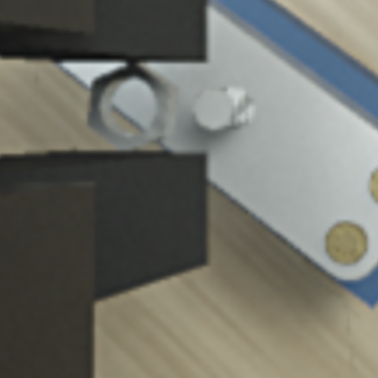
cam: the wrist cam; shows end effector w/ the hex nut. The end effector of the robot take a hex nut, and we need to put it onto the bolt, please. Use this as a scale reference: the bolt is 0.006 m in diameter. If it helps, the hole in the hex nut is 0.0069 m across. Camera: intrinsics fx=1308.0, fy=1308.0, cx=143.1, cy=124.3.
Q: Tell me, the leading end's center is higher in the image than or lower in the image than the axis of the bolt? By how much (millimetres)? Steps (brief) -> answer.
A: Leading end at (138, 106), bolt at (213, 108)
Gap along the axis ≈ 23.6 mm
Pushed straight on, it lands at (180, 106)
Its miss has a component of 1.8 px toward the top of the picture
Scale that way ≈ 7.17 px/mm
Offset = 1.8 / 7.17 = 0.3 mm
Final answer: 0.3 mm higher
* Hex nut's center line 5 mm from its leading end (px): (128, 106)
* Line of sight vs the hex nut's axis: 14°
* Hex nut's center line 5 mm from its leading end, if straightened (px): (128, 106)
